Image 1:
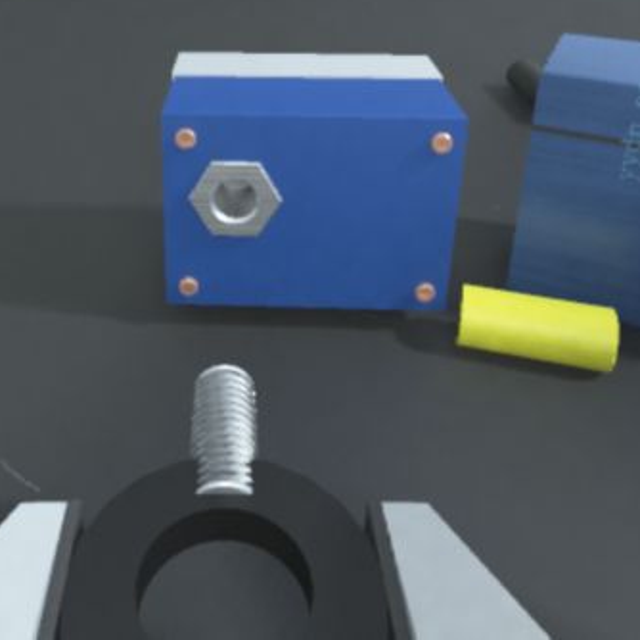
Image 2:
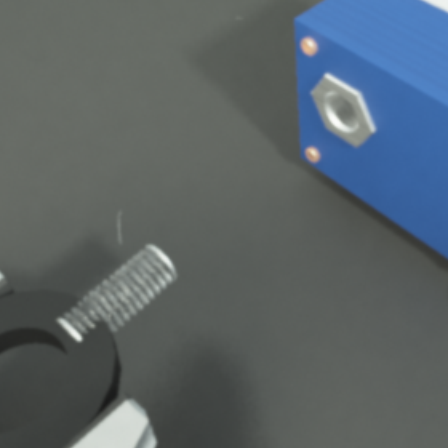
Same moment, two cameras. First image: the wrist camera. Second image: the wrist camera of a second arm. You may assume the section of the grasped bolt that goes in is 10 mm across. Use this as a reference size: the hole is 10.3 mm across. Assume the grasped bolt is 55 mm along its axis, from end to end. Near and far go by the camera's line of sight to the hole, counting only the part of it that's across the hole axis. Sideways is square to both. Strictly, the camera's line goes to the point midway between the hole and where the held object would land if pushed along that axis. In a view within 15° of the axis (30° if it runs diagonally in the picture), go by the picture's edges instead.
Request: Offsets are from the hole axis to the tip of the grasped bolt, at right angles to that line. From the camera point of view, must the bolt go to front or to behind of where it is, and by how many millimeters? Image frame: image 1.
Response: To front, 5 mm
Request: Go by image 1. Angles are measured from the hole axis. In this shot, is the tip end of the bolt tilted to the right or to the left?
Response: It's tilted to the left.
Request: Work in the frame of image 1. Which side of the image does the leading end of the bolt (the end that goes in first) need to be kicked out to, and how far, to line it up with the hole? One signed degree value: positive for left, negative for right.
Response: -3°
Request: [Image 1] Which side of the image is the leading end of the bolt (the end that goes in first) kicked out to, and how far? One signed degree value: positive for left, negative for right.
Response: 3°
